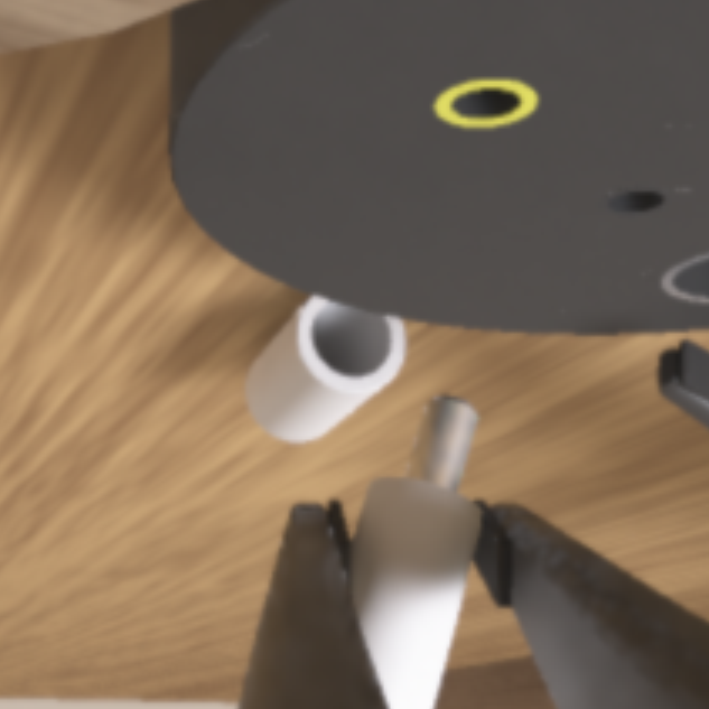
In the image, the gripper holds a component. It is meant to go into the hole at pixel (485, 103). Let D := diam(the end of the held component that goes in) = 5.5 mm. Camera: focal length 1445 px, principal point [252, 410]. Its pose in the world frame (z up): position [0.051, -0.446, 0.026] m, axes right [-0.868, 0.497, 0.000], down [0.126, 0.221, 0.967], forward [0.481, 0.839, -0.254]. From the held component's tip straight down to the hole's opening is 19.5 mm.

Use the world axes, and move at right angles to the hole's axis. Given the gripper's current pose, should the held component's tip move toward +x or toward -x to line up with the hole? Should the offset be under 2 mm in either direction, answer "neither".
-x
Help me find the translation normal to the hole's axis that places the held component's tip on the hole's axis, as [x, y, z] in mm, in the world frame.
[-13.7, -24.5, 0.0]
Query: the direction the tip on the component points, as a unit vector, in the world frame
[-0.21, 0.24, -0.95]
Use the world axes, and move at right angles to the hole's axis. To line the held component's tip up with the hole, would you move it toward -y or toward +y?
-y
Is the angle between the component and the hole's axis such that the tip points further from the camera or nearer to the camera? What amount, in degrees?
further, 9°
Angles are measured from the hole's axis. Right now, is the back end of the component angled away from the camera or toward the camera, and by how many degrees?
Toward the camera, 9 degrees
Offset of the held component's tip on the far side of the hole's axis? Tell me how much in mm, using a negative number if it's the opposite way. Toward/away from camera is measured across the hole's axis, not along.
27.8
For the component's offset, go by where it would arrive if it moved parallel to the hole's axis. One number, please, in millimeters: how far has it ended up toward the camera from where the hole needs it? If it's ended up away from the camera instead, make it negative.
-27.8 mm
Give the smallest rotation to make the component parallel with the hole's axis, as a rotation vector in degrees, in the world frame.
[-14, -12, 0]
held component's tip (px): [453, 403]
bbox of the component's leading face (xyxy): [435, 395, 472, 412]
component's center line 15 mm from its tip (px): [415, 538]
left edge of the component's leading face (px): [435, 399]
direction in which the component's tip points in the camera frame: [0.30, -0.89, 0.34]
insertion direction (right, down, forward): [0.00, -0.97, 0.25]
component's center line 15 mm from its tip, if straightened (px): [459, 549]
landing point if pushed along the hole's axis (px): [447, 225]
